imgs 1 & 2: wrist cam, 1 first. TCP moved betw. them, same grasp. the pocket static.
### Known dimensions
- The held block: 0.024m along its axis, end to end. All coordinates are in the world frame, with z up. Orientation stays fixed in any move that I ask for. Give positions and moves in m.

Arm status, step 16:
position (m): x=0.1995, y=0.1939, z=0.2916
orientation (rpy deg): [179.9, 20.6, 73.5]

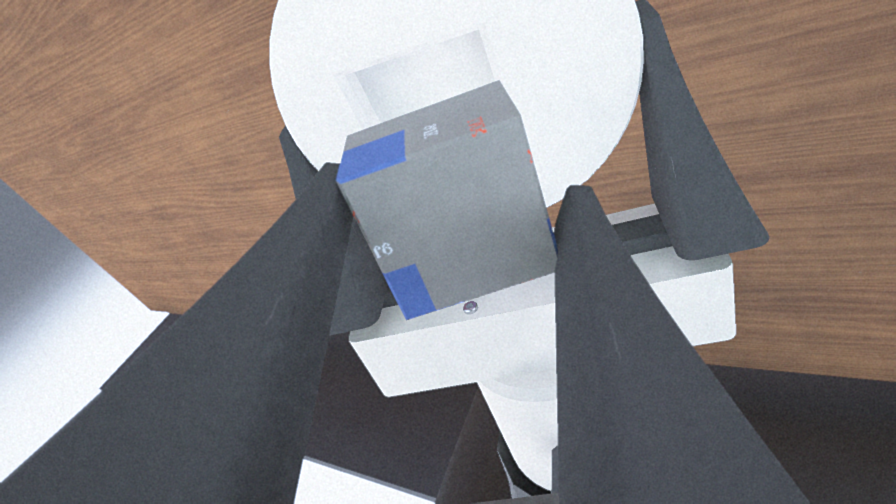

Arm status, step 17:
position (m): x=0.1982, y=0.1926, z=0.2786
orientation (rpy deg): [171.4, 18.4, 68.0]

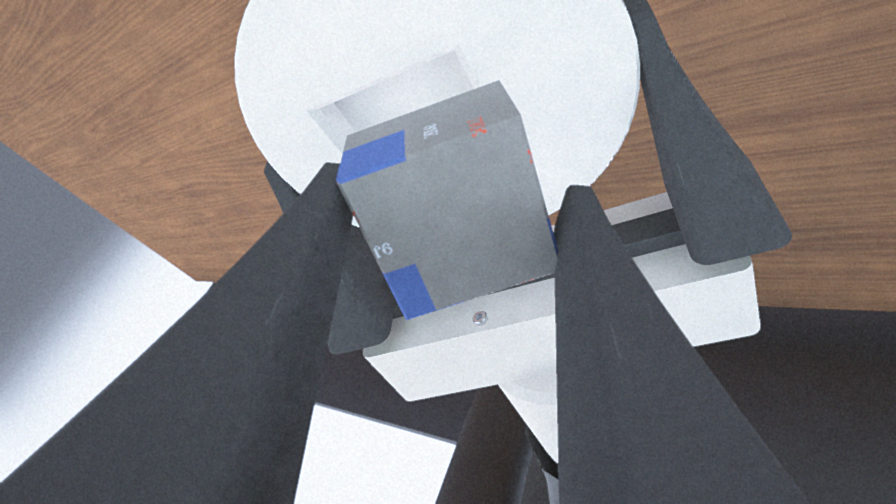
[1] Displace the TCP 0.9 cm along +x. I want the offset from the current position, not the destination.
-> x=0.0090, y=0.0000, z=0.0000
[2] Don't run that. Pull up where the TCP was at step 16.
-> x=0.1995, y=0.1939, z=0.2916
